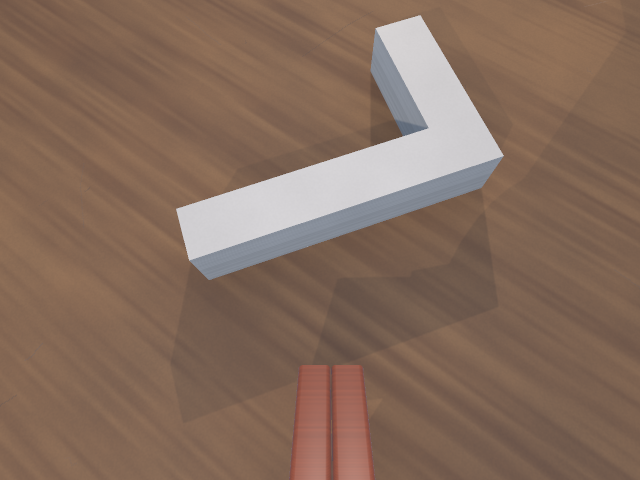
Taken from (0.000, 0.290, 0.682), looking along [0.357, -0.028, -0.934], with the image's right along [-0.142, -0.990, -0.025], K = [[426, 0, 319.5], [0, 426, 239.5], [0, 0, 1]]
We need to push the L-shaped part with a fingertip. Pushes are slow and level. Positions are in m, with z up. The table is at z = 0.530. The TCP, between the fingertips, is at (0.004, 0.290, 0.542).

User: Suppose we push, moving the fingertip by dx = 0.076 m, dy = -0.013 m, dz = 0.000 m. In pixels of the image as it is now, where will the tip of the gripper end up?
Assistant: (334, 171)

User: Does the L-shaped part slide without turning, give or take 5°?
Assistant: No
